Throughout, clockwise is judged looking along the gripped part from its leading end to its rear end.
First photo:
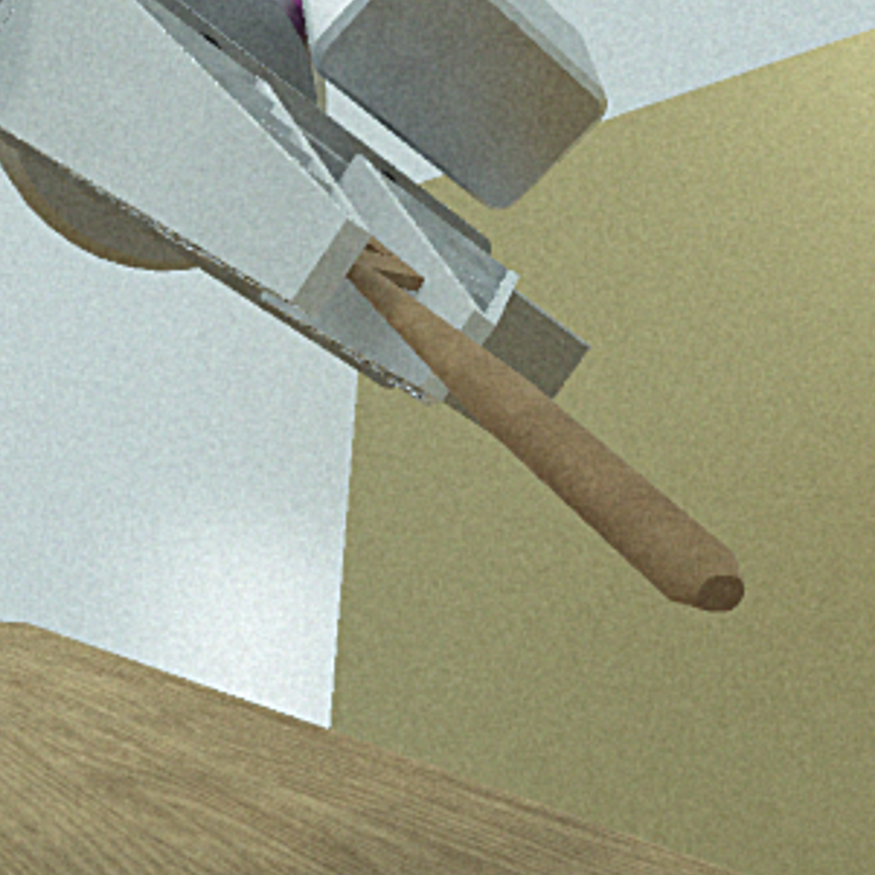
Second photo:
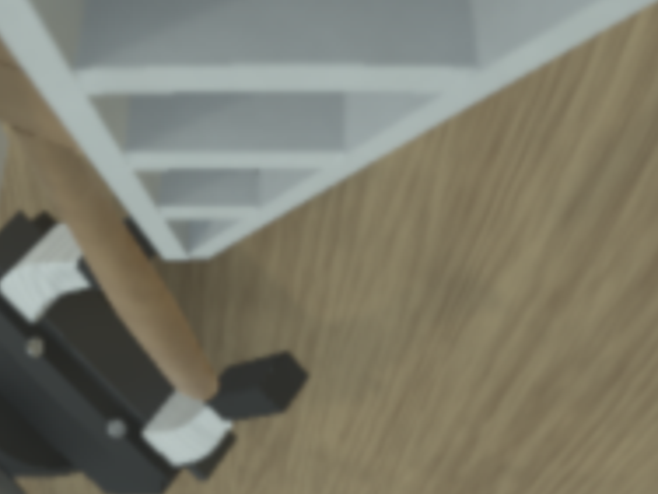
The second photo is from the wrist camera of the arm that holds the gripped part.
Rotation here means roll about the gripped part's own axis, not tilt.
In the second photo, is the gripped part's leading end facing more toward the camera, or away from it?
away
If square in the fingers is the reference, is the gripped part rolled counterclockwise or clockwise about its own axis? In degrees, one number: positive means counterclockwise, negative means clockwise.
+22.6
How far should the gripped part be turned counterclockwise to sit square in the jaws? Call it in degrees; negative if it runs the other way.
-22.6
